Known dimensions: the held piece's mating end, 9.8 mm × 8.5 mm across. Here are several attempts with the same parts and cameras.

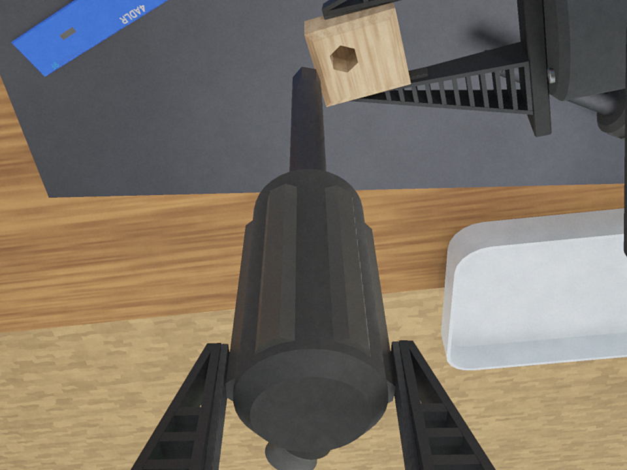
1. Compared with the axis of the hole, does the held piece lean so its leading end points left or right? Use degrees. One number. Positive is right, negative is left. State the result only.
-0.4
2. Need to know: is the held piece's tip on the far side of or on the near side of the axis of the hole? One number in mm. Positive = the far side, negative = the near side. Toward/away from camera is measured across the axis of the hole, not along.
5.3
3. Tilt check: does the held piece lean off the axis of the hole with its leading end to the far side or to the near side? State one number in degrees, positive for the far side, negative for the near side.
0.3
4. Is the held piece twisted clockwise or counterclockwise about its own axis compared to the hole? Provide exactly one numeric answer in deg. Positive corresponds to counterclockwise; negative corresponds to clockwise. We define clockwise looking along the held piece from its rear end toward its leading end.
3.5
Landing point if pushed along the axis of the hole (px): (306, 76)

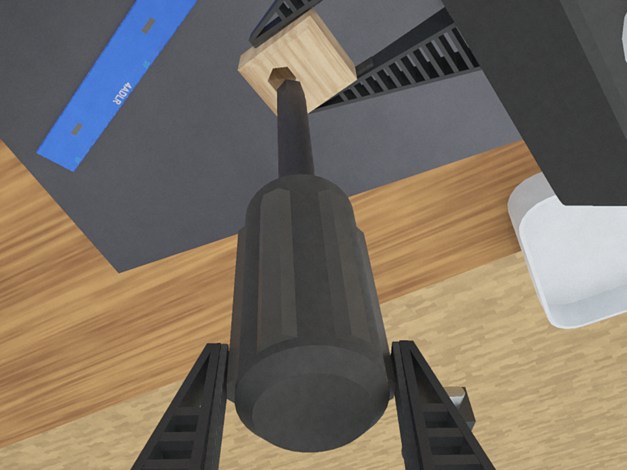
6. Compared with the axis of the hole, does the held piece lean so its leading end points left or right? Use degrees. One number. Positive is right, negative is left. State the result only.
-2.3
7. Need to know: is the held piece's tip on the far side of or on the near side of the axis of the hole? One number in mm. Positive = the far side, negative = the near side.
3.9
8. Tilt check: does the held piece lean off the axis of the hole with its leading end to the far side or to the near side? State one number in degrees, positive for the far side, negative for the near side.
2.2
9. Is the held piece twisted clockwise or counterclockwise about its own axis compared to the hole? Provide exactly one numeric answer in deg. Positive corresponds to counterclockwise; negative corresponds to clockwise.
-17.6
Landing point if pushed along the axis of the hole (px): (290, 90)

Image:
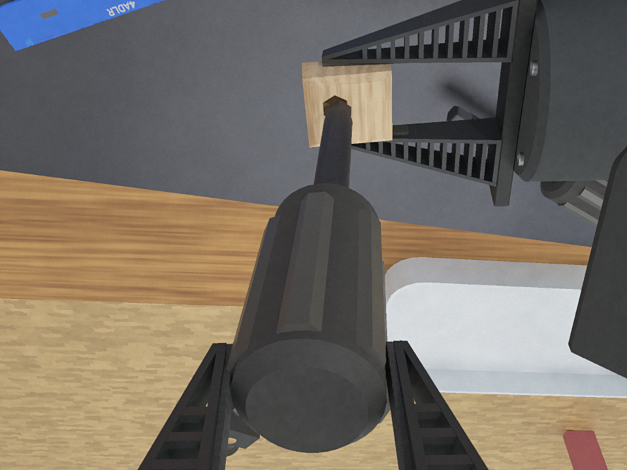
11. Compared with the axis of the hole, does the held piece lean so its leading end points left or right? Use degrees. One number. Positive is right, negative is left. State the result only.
4.3
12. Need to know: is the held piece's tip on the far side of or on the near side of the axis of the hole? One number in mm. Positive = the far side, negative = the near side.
1.2
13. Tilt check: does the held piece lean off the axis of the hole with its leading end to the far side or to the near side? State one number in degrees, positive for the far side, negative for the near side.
7.8
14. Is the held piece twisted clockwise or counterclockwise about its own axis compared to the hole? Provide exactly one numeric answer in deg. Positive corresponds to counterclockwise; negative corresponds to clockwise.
-4.7
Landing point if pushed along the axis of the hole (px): (339, 110)

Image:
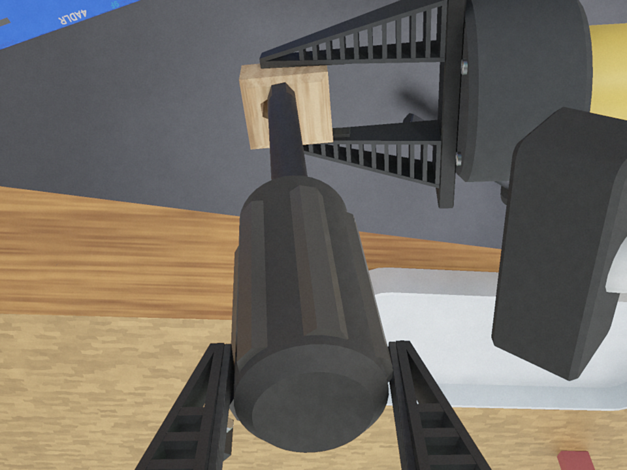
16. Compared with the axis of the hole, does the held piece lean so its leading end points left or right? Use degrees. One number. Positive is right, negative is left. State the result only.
-3.0
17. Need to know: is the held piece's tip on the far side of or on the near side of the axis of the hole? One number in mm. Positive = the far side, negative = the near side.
-6.4
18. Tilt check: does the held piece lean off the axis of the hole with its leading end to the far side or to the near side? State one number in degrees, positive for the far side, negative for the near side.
2.3
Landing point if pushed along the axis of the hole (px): (281, 92)

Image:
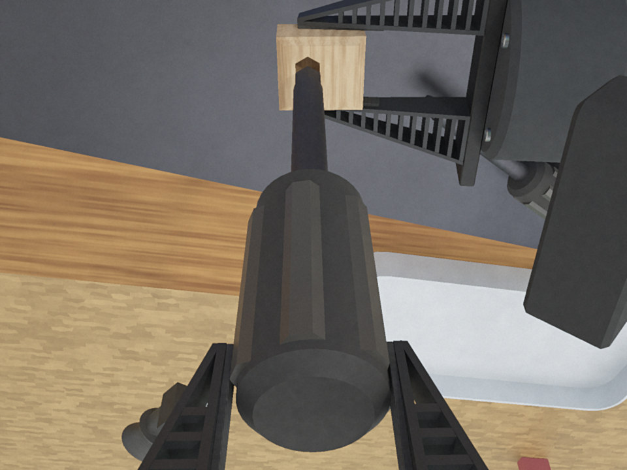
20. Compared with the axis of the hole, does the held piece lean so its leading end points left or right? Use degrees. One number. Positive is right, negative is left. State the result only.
0.0
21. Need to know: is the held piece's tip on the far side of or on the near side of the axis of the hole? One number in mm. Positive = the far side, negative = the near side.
0.0
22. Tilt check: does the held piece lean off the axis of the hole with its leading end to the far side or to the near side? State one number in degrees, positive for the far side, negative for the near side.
0.0
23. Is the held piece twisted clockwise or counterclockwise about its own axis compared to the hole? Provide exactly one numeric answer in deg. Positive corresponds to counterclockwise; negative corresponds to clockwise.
0.0
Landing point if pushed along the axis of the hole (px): (307, 70)

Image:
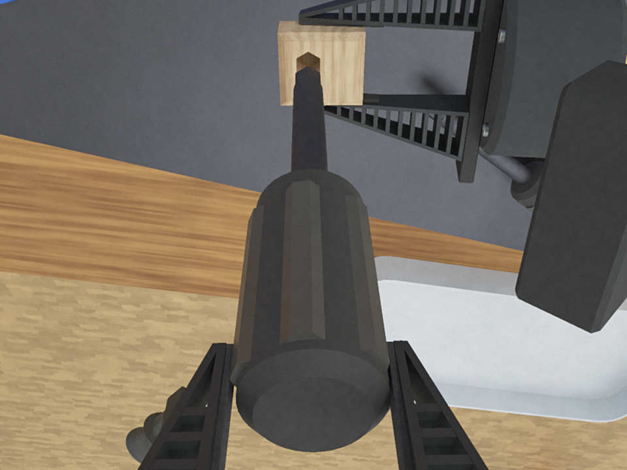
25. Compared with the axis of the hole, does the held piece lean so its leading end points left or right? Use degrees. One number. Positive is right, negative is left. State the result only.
-1.4
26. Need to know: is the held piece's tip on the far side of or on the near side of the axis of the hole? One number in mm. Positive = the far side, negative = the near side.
0.1
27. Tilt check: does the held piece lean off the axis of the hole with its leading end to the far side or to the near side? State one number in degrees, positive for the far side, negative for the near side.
-1.5
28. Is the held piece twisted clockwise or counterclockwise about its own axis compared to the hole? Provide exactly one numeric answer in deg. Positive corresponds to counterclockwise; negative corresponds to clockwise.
-0.1
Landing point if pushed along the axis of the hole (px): (308, 65)

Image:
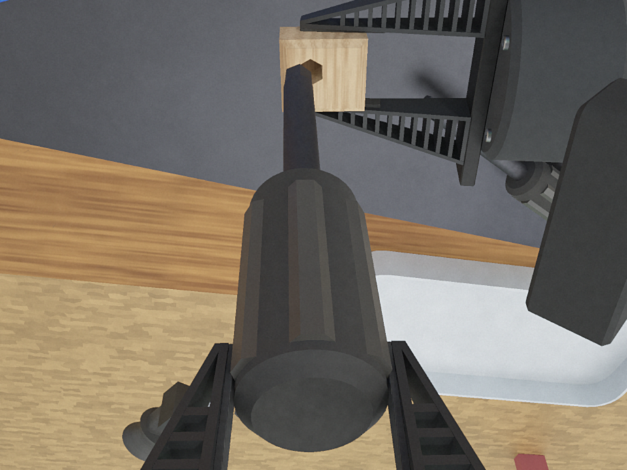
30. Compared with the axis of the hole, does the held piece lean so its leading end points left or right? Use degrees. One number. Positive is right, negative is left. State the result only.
-0.8
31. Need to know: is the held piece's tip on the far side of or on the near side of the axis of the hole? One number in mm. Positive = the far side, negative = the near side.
-2.5
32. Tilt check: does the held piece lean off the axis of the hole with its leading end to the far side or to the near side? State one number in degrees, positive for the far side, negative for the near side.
-0.3
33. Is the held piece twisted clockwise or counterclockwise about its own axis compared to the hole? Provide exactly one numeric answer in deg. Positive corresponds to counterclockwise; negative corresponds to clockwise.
-8.9
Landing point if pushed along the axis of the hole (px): (297, 65)
